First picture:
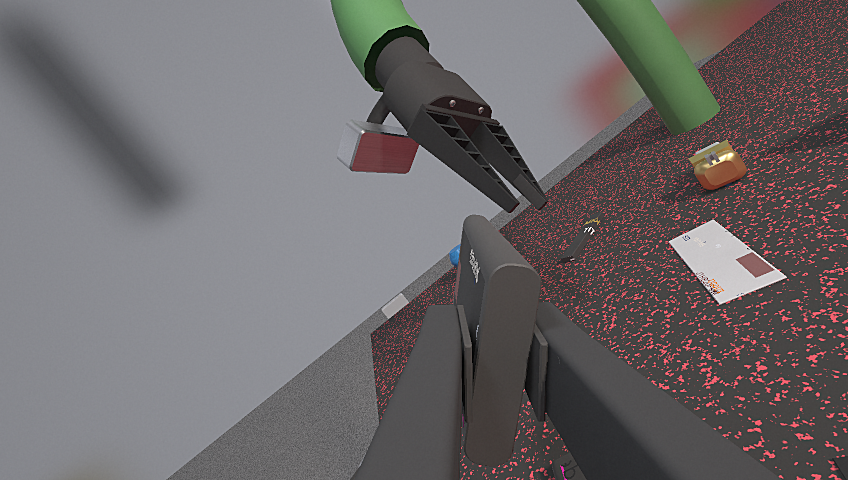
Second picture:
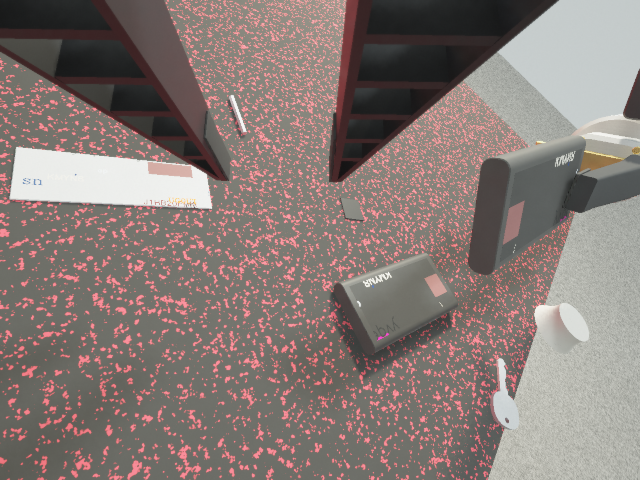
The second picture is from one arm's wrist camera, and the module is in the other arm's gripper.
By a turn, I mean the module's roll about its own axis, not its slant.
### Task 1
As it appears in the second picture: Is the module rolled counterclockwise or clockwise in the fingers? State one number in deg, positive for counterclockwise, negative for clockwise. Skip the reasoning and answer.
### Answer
8
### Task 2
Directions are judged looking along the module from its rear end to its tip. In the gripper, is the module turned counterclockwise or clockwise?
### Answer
clockwise
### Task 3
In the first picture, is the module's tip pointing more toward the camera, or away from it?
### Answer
away
